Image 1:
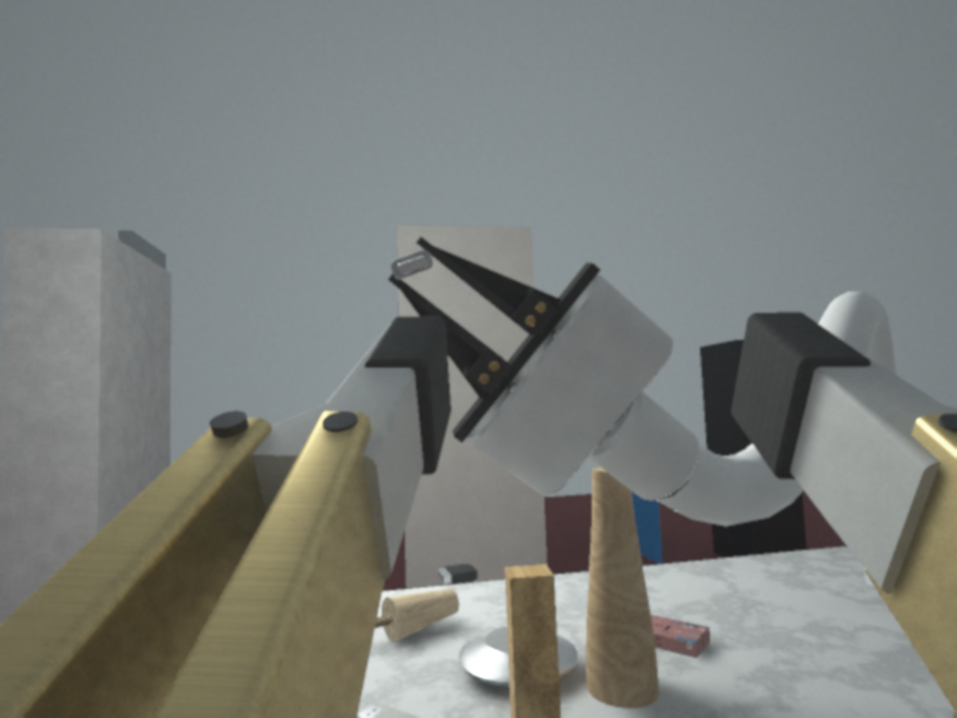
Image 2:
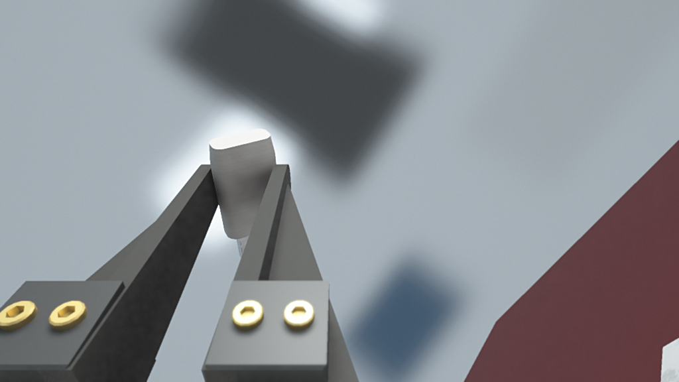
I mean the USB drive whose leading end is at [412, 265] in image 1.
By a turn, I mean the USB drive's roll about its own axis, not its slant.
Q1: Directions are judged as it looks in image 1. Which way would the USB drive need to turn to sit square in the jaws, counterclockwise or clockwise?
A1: counterclockwise
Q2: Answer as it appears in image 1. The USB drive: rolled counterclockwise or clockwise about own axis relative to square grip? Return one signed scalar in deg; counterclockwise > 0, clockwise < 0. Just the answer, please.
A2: -32
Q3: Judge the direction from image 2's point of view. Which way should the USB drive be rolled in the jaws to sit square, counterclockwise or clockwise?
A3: clockwise
